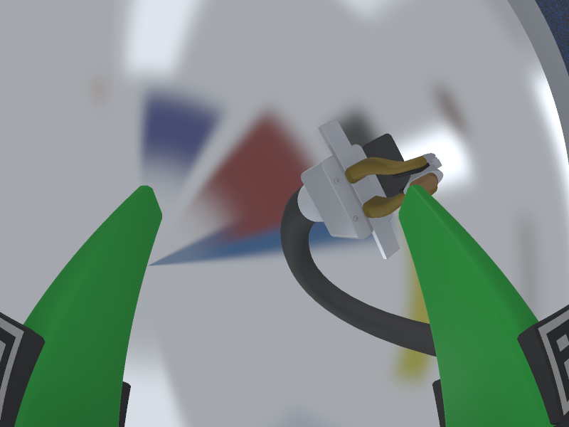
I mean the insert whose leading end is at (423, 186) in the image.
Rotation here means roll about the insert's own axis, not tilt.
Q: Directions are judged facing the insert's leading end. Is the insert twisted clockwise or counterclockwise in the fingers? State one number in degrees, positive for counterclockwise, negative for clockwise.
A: +4
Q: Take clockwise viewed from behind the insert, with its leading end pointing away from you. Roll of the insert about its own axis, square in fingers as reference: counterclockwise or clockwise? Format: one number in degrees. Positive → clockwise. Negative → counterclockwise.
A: +4
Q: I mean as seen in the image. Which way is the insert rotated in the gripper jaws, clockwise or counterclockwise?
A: counterclockwise
